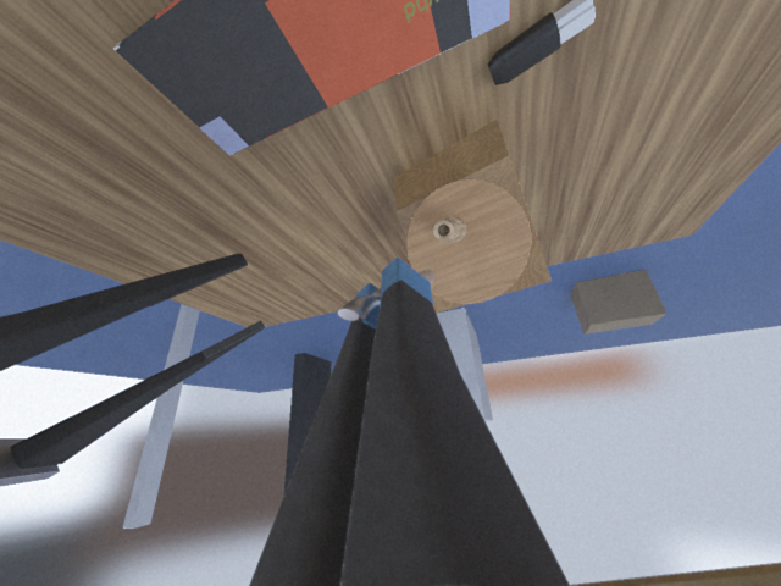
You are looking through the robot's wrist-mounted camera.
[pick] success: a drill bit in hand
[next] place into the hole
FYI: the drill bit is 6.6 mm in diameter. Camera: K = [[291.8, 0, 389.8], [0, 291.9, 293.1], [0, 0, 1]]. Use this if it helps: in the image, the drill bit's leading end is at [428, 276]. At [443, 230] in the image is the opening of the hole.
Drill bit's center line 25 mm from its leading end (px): [406, 286]
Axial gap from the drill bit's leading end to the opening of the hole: 41.4 mm
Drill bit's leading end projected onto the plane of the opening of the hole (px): [451, 265]
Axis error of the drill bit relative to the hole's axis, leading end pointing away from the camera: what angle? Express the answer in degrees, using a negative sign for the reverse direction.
0
